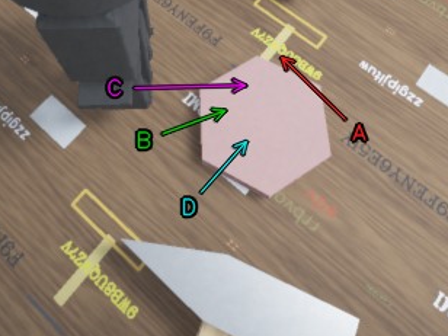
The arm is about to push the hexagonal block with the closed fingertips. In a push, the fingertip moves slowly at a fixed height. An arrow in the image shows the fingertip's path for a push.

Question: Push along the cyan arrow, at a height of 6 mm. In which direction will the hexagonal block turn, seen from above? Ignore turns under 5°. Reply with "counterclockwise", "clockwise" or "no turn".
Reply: no turn
